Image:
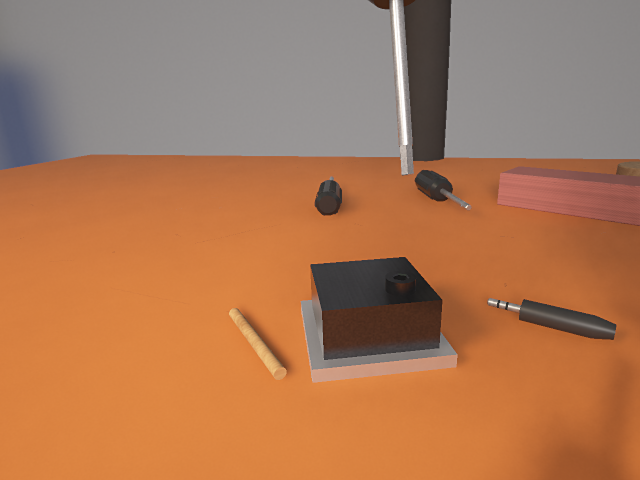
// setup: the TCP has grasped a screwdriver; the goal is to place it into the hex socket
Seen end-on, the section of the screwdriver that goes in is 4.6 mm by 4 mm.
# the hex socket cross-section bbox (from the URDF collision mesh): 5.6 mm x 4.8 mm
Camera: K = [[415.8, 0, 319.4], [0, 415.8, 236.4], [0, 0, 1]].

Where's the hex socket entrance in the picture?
(400, 276)
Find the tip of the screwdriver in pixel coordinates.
(407, 175)
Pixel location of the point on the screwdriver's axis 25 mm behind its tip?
(402, 100)
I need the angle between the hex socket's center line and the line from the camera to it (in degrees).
66
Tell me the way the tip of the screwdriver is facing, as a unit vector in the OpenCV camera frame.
[0.08, 0.99, 0.08]
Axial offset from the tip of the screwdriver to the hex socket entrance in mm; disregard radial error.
37.6 mm
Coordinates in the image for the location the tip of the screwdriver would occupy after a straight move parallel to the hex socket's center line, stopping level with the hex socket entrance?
(404, 275)
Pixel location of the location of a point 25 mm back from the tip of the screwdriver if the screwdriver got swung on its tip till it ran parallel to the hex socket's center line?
(410, 98)
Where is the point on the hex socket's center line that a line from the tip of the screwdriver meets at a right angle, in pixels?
(403, 175)
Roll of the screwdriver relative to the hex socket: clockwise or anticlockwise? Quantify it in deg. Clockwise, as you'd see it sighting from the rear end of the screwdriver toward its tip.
Can't tell exactly from this view: somewhere between 30 degrees clockwise and 4 degrees anticlockwise. I'd look again from closer, or from another side.
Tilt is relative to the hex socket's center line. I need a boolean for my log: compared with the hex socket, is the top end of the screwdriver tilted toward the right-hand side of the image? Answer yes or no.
no
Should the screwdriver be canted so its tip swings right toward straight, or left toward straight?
Left
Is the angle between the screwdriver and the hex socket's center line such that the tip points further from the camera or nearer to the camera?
Nearer
